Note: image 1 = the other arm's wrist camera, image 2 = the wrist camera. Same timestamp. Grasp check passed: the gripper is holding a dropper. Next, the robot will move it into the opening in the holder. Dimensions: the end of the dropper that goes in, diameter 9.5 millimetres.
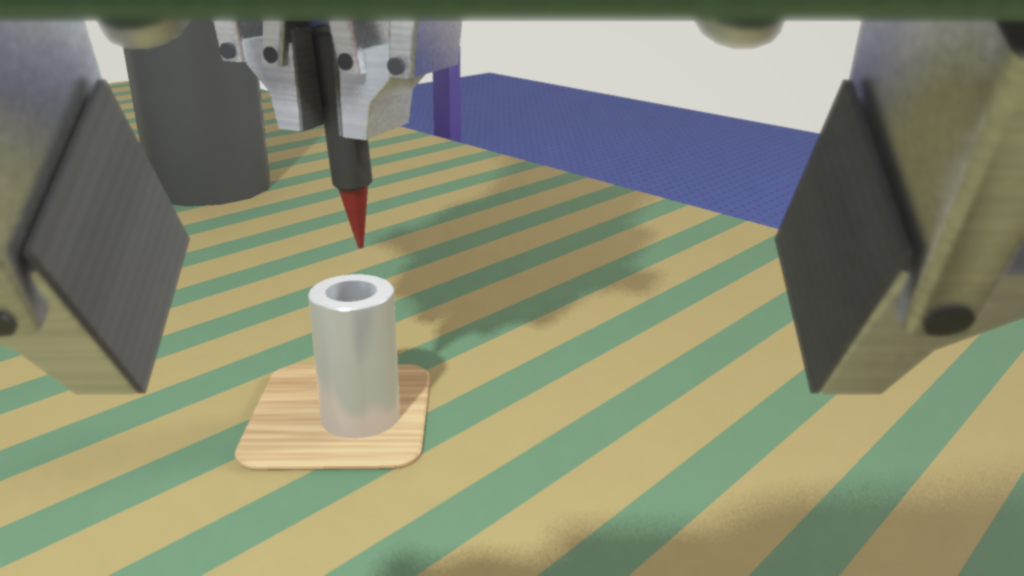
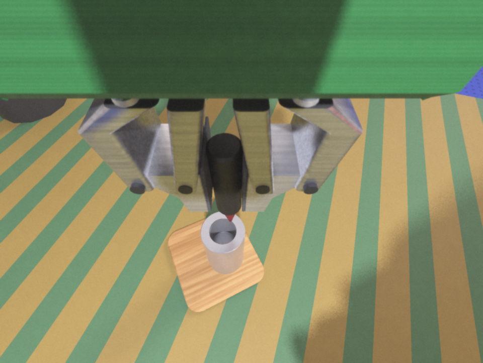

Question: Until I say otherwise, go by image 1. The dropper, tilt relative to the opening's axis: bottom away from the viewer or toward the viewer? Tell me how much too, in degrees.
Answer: 4° away
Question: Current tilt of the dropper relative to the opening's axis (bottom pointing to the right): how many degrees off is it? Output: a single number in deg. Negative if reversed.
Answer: 3
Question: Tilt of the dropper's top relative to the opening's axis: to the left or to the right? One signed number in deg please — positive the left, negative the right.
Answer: 3
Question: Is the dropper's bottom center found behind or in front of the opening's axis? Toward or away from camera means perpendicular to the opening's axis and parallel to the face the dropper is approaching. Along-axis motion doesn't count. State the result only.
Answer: In front
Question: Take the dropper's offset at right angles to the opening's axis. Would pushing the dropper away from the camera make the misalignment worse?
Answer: No
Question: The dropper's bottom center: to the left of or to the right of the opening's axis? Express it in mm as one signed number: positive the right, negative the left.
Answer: 4
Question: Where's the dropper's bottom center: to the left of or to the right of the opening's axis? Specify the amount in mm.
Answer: 4 mm right
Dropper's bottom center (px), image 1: (360, 247)
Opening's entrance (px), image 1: (351, 290)
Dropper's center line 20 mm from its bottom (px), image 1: (353, 188)
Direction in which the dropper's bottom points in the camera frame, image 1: [0.03, 0.88, 0.48]
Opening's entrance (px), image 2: (222, 231)
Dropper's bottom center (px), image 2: (230, 220)
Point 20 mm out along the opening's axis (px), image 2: (221, 216)
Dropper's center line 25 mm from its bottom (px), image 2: (228, 201)
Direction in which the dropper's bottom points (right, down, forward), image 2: [0.01, 0.50, 0.87]
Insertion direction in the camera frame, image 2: [0.00, 0.57, 0.82]
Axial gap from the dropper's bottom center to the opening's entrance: 16 mm
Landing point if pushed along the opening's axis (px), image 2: (231, 231)
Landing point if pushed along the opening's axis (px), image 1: (363, 294)
